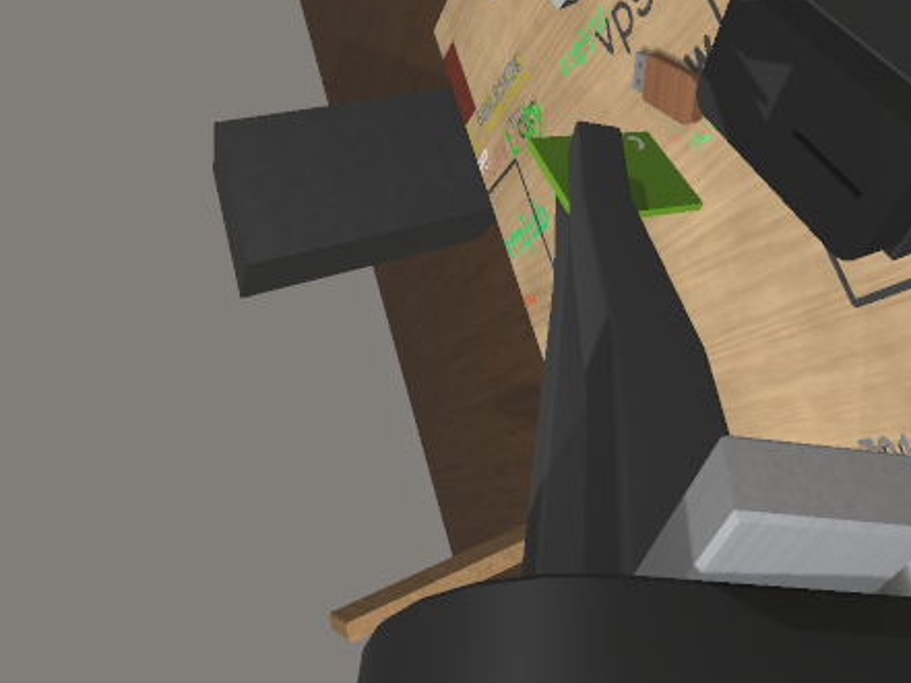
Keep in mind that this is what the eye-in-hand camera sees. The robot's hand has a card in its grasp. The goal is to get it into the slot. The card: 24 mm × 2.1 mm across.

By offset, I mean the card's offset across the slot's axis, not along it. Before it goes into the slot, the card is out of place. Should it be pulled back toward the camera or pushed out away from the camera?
Pulled back
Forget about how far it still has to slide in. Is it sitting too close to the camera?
No
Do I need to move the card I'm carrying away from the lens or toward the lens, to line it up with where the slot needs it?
I need to move it toward the lens.
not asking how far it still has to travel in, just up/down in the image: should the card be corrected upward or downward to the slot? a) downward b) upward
a
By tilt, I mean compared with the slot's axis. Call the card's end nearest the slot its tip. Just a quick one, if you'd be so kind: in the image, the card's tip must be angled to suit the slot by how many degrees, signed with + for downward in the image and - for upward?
-6.1°
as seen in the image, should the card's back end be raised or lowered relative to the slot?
it should be lowered.
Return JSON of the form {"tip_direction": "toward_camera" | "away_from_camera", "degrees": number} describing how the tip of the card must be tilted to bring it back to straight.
{"tip_direction": "toward_camera", "degrees": 4.4}
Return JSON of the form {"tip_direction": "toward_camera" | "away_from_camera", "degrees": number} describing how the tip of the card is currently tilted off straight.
{"tip_direction": "away_from_camera", "degrees": 4.4}
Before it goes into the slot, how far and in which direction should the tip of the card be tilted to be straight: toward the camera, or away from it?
4.4° toward the camera
